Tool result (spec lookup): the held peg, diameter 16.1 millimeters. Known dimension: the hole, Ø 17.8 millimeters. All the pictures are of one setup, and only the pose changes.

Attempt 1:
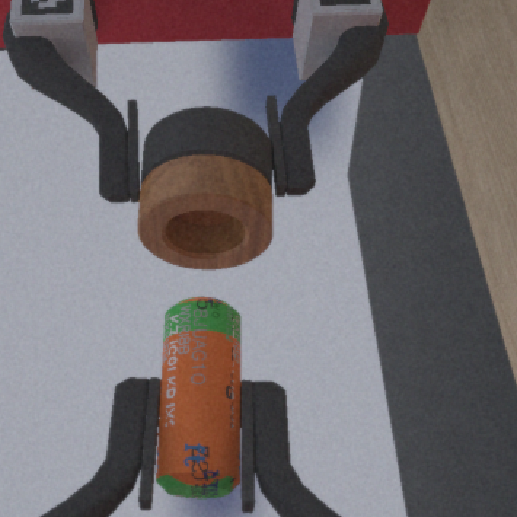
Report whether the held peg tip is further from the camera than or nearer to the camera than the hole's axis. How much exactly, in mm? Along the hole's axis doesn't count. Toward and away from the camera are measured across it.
0.0 mm

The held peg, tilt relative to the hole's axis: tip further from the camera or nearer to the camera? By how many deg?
0 degrees
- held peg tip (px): [203, 310]
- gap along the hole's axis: 18.3 mm

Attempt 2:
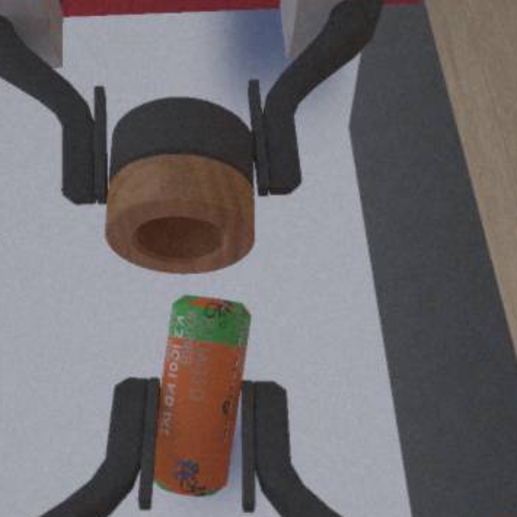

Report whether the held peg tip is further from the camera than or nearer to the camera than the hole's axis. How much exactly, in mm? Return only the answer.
2.7 mm further

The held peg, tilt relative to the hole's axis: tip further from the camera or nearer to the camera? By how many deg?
21 degrees nearer
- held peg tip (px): [213, 299]
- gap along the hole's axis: 11.2 mm

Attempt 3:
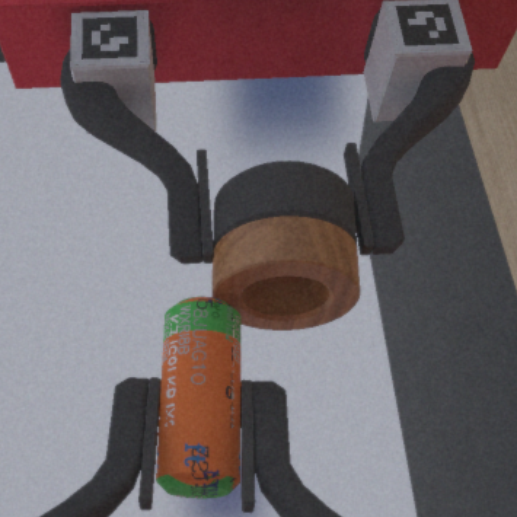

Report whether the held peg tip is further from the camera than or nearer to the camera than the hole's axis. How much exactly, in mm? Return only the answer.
4.2 mm further

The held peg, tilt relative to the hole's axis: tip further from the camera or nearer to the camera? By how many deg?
0 degrees
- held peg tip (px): [203, 310]
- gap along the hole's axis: 0.1 mm

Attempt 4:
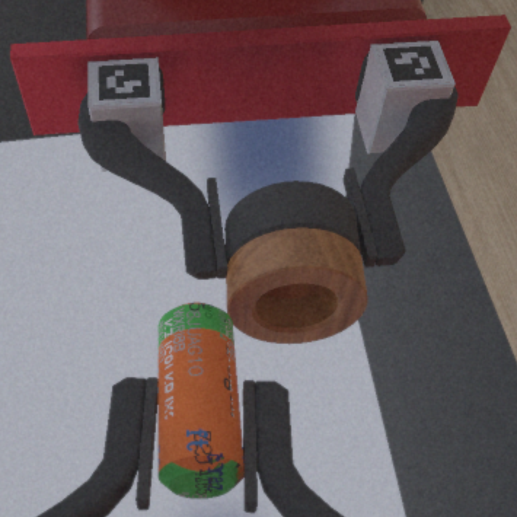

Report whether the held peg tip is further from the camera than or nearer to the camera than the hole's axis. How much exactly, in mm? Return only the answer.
0.0 mm

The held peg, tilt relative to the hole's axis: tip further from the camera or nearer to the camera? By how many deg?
6 degrees further
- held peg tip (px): [195, 320]
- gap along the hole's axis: 1.5 mm

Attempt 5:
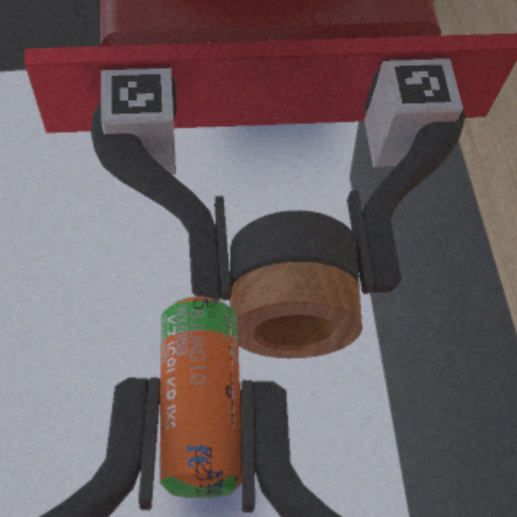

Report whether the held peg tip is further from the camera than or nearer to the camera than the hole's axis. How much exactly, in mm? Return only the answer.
13.2 mm nearer

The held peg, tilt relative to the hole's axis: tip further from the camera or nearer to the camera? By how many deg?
1 degree nearer
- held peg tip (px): [198, 309]
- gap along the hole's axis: 0.4 mm

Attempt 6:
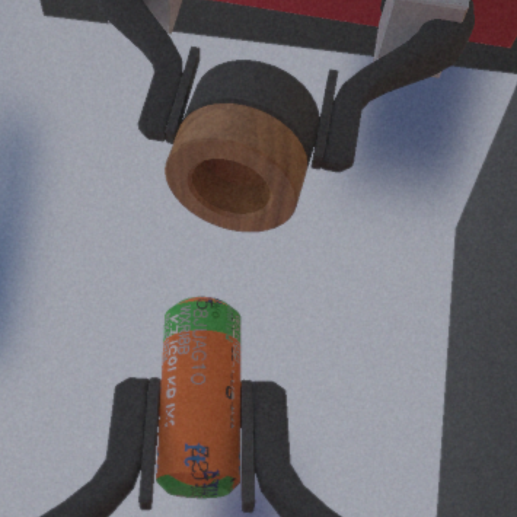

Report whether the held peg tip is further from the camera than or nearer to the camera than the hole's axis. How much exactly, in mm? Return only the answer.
5.5 mm further
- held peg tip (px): [203, 310]
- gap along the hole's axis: 26.9 mm

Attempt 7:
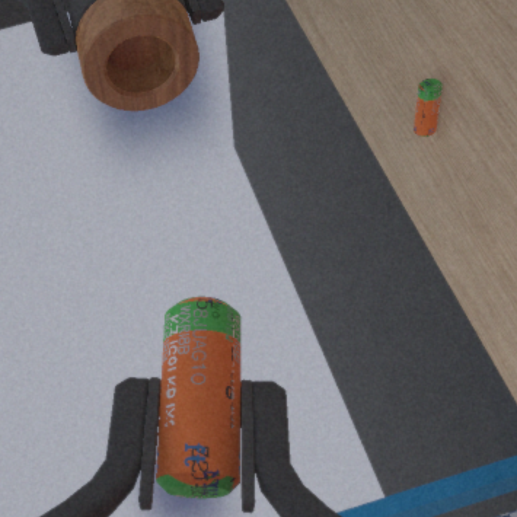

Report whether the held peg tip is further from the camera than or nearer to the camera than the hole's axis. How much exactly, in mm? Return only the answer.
2.1 mm nearer

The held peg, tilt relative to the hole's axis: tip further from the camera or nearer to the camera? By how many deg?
2 degrees further
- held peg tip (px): [203, 310]
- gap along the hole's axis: 70.9 mm
